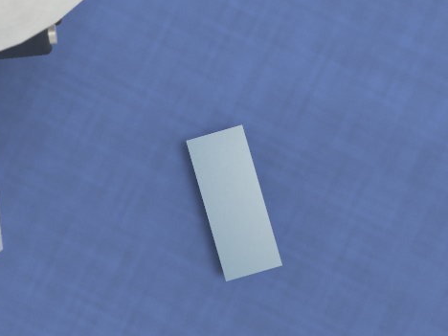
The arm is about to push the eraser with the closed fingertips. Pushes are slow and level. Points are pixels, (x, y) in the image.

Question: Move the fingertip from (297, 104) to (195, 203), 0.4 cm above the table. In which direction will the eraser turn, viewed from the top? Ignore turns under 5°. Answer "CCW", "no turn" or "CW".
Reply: CCW
